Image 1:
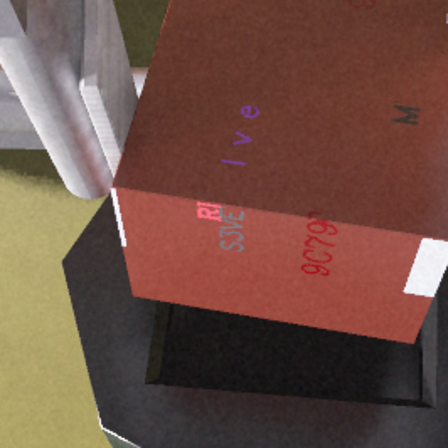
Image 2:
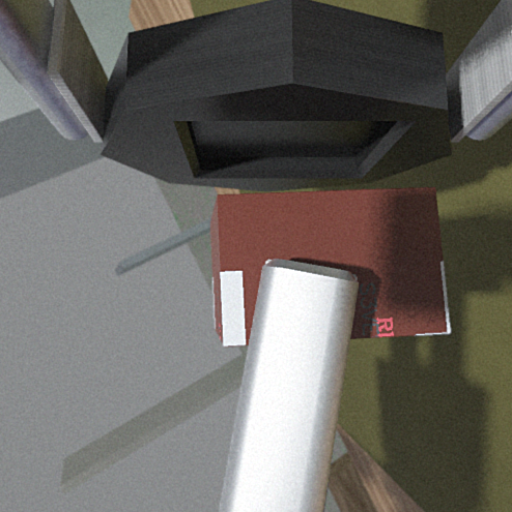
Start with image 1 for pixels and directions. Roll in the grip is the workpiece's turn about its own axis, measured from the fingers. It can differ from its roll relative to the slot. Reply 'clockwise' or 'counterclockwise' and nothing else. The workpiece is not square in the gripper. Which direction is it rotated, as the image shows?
clockwise
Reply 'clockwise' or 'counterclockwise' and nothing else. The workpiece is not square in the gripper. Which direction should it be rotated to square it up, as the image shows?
counterclockwise
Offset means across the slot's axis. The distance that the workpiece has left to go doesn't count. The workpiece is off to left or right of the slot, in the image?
Left
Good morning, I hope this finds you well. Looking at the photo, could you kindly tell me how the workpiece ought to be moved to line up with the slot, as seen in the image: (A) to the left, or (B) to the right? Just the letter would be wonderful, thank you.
B
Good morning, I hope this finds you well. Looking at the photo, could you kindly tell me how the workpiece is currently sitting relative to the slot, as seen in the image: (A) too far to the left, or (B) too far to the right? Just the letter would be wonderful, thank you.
A
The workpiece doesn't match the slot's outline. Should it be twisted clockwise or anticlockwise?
anticlockwise
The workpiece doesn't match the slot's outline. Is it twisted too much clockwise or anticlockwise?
clockwise
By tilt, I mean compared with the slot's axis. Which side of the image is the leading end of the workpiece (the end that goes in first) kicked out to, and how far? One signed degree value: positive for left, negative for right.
2°
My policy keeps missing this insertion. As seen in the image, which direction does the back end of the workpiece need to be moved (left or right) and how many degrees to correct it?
Left, 2 degrees
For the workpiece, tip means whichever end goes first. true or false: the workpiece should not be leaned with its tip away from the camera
false
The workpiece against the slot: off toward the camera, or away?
away
